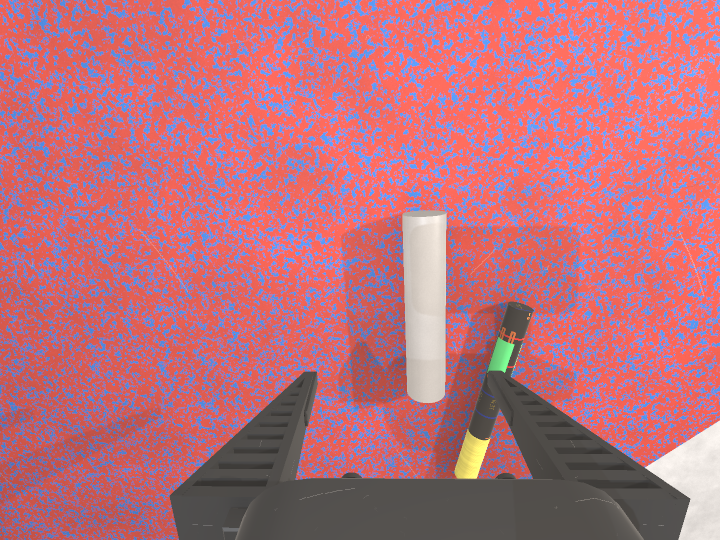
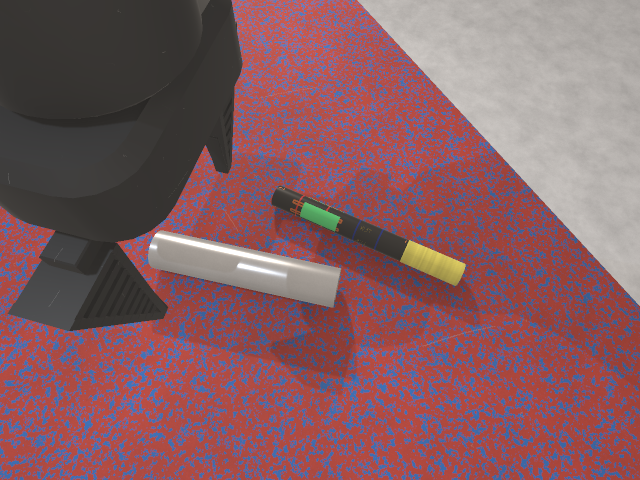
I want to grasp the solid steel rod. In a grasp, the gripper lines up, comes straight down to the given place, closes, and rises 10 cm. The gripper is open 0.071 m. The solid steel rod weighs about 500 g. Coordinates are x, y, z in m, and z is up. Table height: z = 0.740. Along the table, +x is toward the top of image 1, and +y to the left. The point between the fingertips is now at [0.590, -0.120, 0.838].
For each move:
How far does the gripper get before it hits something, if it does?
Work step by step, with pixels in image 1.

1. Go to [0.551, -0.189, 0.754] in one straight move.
Path of the gripper's tip: [401, 377] to [493, 359]
Height above the table: 0.098 m to 0.014 m
After 0.100 m, a finger hits the solid steel rod at [428, 365].
Answer: About 0.100 m
